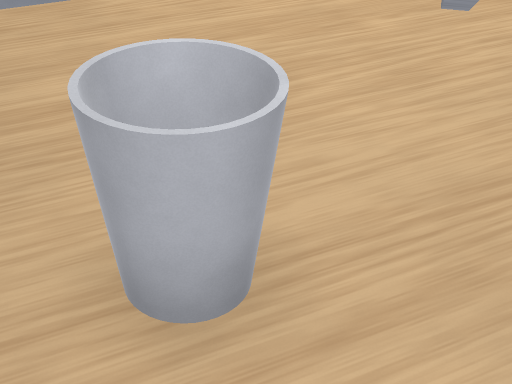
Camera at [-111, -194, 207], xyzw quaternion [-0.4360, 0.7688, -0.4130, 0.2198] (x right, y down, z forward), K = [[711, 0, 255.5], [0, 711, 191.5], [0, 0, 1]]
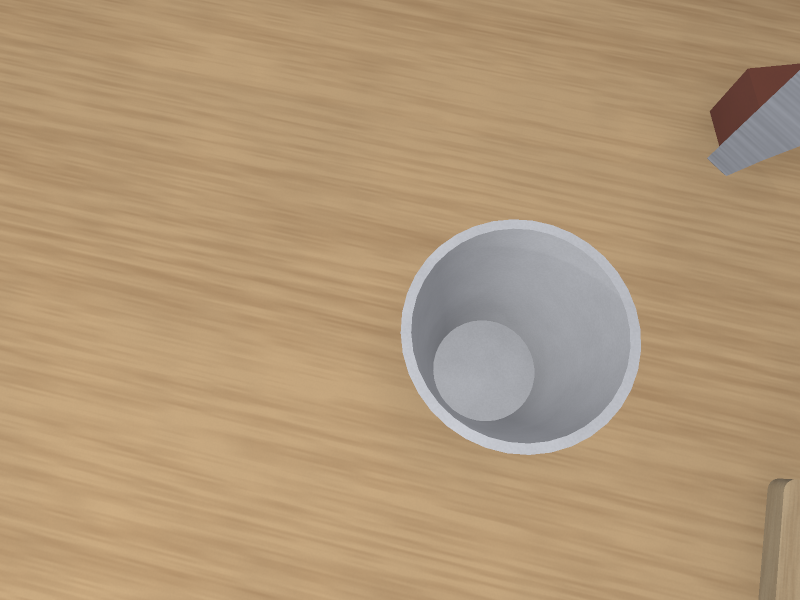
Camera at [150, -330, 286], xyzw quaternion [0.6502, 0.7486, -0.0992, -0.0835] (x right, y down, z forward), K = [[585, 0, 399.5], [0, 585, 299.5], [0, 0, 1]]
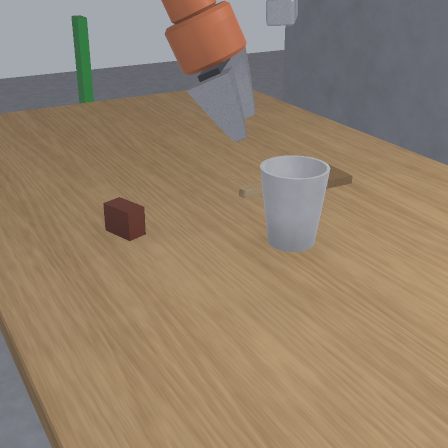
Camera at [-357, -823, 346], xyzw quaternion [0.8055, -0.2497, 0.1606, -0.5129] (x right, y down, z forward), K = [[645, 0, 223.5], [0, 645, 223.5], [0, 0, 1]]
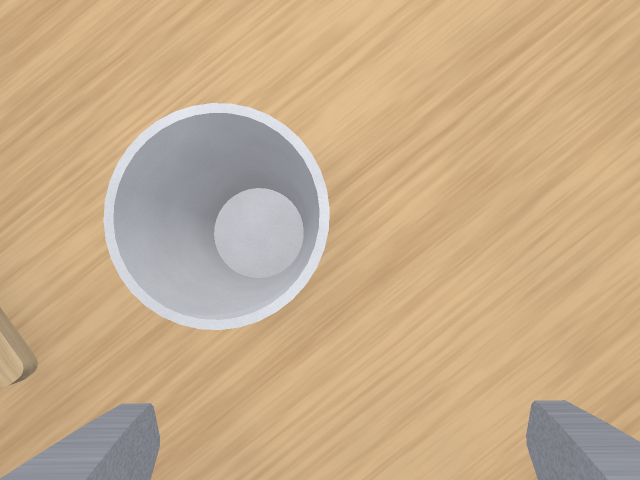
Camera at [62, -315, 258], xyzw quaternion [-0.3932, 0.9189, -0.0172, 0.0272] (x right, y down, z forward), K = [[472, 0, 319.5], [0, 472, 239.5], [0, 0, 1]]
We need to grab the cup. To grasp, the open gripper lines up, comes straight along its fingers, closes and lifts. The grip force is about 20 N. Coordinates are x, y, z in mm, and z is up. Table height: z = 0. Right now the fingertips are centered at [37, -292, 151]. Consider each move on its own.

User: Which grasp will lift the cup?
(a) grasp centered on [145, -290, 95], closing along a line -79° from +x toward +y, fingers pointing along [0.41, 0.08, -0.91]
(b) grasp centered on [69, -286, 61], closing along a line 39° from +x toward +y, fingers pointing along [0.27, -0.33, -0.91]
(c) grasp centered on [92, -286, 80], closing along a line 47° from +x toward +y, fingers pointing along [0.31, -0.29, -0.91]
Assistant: (c)
